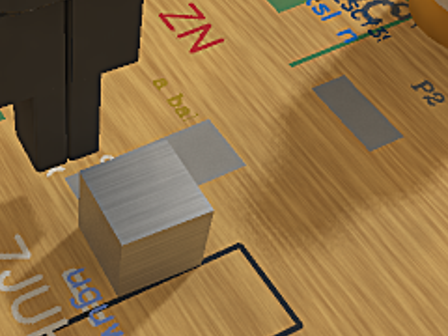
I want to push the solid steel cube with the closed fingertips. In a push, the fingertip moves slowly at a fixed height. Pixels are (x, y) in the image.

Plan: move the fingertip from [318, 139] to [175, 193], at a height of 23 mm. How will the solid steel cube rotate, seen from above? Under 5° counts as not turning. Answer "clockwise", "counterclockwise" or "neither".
neither
